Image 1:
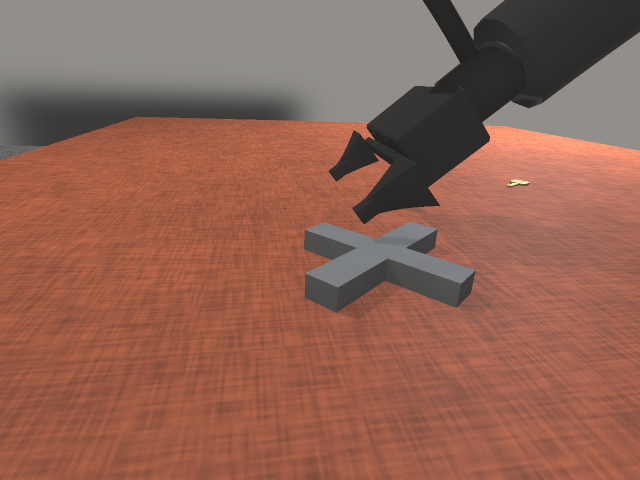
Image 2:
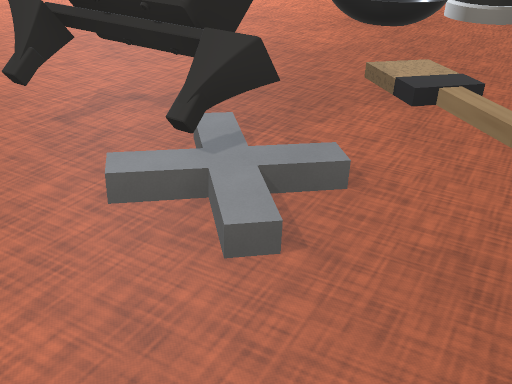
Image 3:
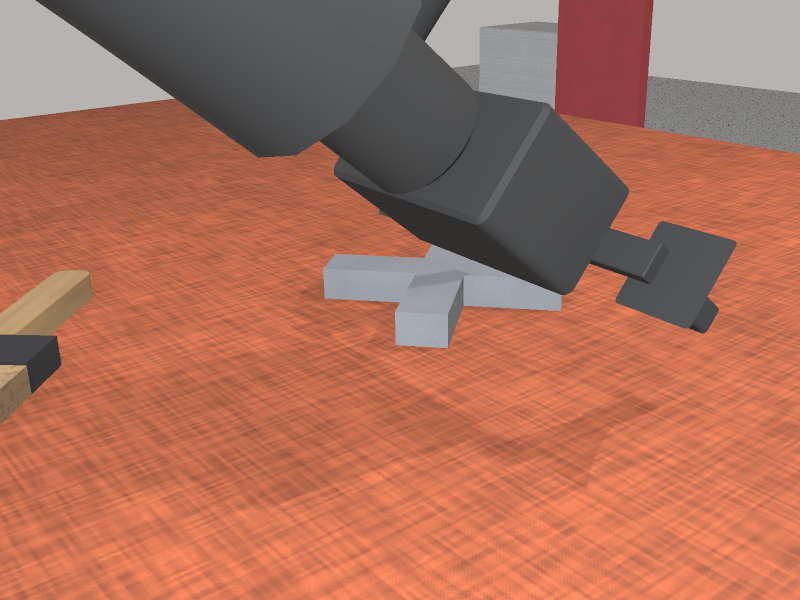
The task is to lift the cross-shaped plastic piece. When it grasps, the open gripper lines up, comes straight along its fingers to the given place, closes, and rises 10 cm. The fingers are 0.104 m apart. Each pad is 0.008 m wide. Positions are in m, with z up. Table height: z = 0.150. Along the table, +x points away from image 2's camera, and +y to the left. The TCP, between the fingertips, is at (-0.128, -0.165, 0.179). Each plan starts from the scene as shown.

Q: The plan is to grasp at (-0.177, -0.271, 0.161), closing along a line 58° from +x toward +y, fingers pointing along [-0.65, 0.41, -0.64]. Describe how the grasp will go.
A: A finger hits the cross-shaped plastic piece on the way in.

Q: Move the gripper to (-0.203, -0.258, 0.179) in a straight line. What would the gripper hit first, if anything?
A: Nothing
